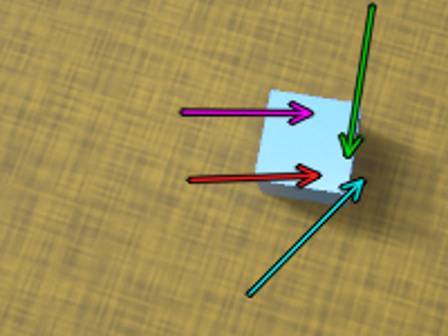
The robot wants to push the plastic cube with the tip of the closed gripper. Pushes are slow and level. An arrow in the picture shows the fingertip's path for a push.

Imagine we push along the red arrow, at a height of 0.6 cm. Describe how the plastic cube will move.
It slides, and turns counterclockwise by about 40° (seen from above).
